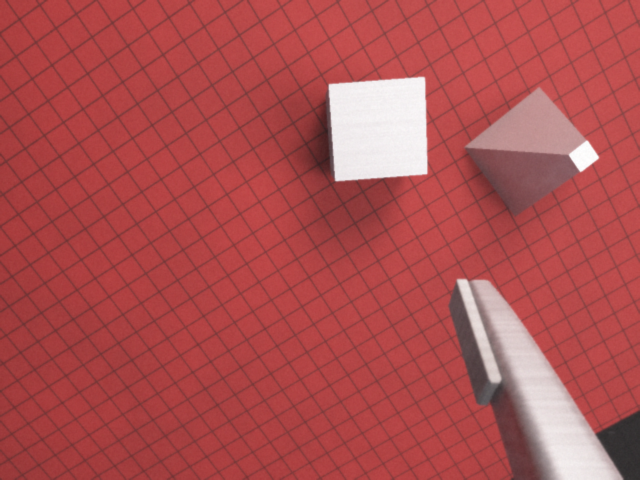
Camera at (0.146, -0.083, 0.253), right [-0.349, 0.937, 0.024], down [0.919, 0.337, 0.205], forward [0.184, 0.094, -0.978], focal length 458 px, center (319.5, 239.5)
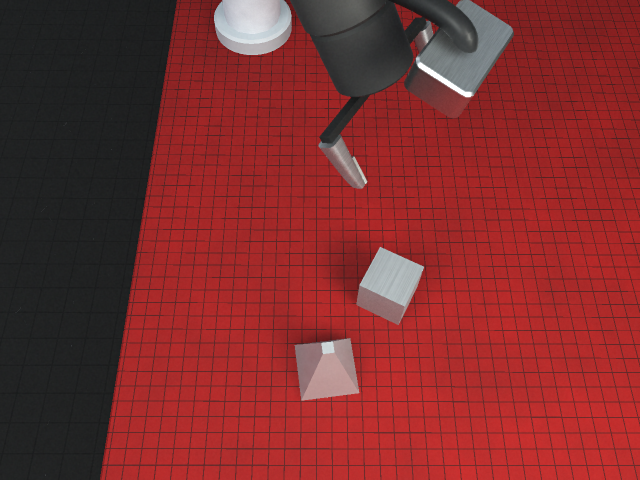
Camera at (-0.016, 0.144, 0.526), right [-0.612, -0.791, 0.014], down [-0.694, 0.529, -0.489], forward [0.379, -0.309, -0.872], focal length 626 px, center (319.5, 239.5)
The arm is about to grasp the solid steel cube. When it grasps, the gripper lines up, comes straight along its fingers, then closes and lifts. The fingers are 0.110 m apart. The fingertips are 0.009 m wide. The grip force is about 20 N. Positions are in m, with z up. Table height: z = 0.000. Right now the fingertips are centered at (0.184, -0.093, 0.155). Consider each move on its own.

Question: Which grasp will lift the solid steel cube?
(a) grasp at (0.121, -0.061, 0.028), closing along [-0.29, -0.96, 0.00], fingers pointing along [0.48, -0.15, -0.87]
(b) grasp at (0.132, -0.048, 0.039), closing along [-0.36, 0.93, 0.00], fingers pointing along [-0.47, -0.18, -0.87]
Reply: (b)
